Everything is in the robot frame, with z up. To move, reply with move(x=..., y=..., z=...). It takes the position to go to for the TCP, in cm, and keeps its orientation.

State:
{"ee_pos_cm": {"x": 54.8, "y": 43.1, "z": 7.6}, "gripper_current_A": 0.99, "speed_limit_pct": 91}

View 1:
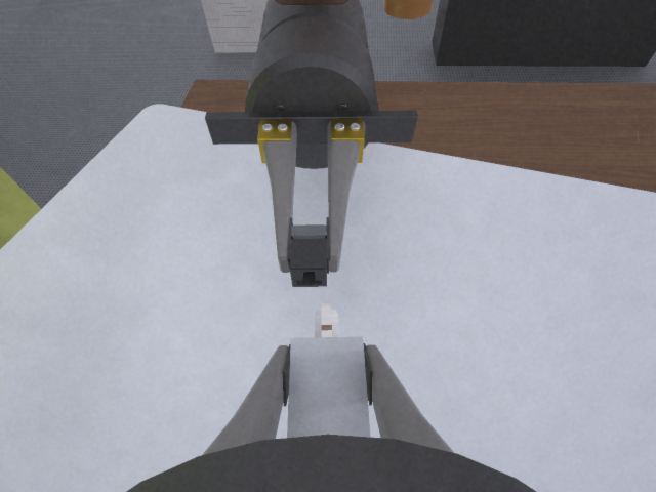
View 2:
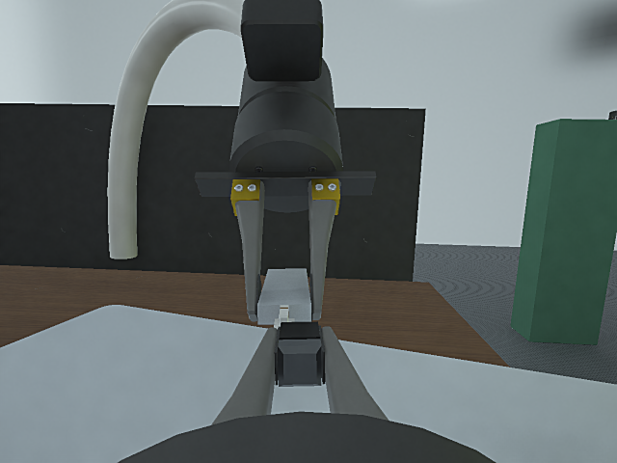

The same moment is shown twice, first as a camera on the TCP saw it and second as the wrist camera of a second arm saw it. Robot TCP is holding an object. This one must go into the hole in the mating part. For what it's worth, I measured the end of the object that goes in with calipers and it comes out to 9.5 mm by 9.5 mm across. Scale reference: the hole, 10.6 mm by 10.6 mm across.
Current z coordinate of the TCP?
7.6 cm
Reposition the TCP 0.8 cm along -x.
move(x=54.0, y=43.1, z=7.6)
